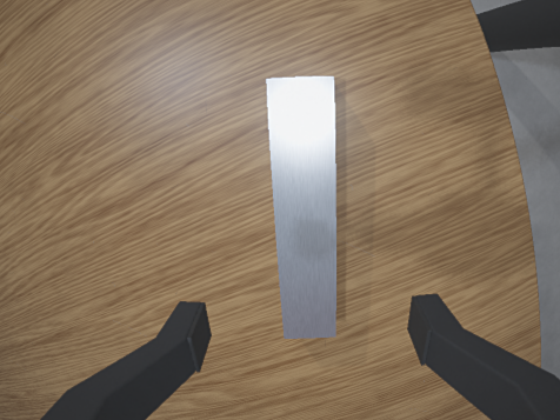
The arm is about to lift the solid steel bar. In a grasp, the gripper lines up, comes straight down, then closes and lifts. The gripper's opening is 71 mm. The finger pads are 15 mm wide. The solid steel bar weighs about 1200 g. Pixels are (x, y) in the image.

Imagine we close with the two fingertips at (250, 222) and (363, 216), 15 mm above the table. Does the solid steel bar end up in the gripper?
Yes
